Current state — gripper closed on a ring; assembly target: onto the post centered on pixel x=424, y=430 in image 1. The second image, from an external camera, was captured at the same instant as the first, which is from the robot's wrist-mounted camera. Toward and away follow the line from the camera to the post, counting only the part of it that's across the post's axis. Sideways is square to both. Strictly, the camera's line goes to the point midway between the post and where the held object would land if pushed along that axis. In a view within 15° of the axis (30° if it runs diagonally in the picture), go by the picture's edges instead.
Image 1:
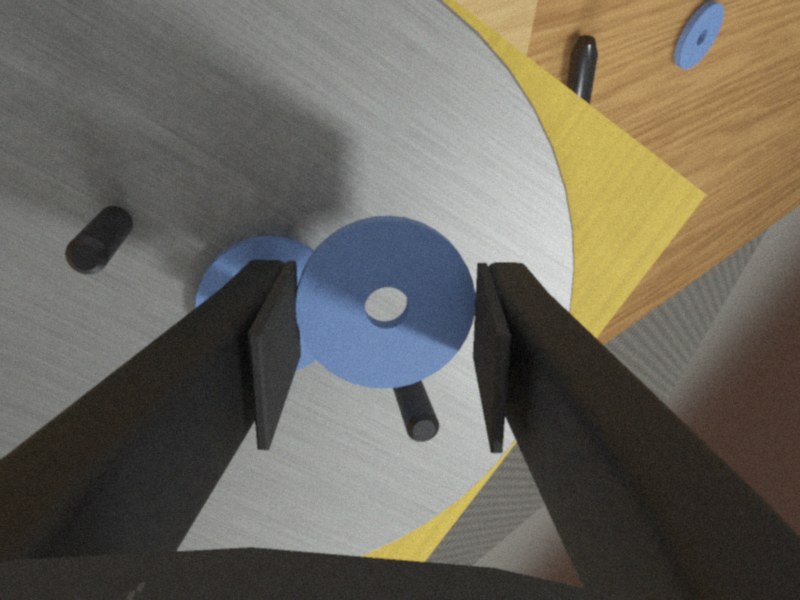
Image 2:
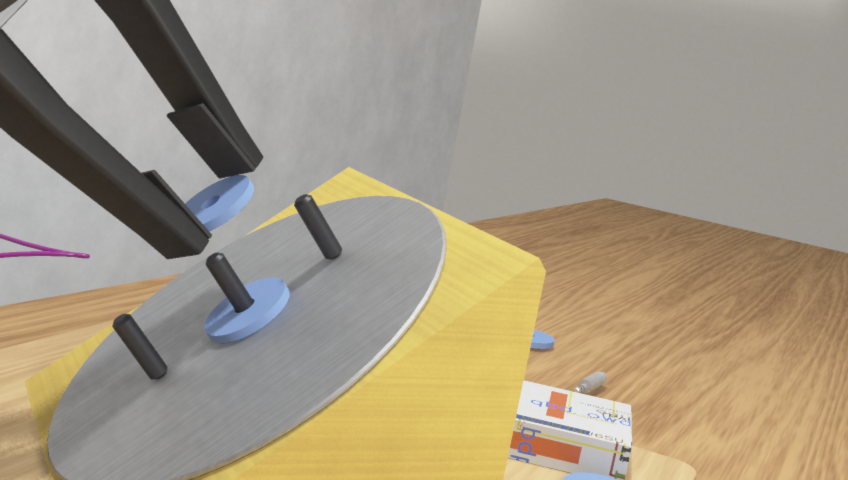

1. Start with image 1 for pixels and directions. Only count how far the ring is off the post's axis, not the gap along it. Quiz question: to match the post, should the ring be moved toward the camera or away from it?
Away from it
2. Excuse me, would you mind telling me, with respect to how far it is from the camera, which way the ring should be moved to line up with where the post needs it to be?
Farther from the camera
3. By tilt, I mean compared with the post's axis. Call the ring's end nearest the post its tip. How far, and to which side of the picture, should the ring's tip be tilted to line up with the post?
3° to the left
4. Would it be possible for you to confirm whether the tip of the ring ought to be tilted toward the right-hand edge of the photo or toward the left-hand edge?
It ought to be tilted toward the left-hand edge.
